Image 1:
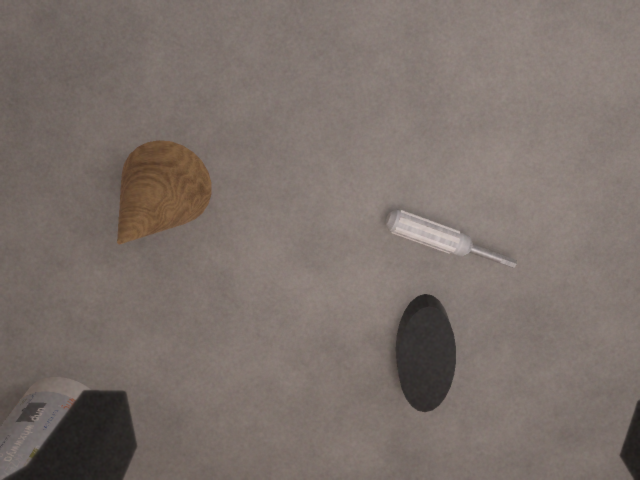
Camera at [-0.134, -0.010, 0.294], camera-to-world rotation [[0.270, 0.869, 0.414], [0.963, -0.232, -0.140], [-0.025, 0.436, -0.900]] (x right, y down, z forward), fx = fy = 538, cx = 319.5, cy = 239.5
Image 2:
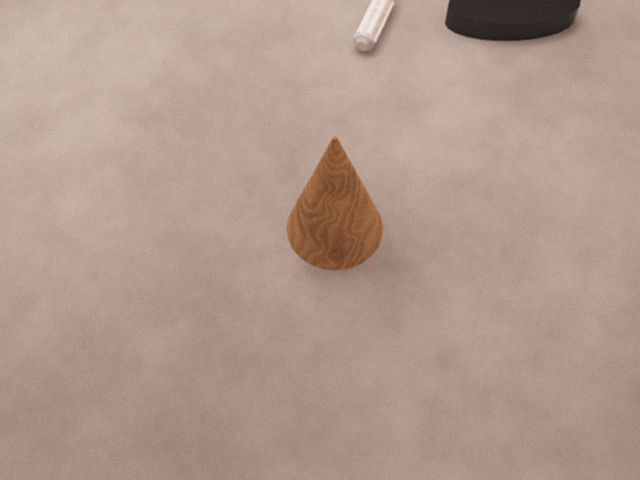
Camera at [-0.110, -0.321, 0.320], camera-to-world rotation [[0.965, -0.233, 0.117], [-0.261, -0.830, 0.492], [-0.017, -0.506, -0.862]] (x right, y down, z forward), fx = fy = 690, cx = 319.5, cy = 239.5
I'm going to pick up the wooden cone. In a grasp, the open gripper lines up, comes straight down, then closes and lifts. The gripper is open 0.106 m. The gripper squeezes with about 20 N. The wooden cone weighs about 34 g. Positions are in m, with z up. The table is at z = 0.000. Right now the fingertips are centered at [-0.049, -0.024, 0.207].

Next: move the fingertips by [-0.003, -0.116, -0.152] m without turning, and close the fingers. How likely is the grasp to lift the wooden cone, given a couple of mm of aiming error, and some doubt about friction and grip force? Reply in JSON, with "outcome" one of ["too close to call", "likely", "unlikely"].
{"outcome": "likely"}

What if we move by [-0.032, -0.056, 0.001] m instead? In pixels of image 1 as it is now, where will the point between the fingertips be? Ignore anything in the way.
[70, 363]

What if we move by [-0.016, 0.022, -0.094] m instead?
[407, 181]

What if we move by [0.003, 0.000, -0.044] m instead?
[368, 319]

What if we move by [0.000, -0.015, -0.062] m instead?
[317, 289]

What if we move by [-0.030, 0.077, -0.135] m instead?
[526, 80]

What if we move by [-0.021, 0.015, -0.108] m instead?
[383, 162]
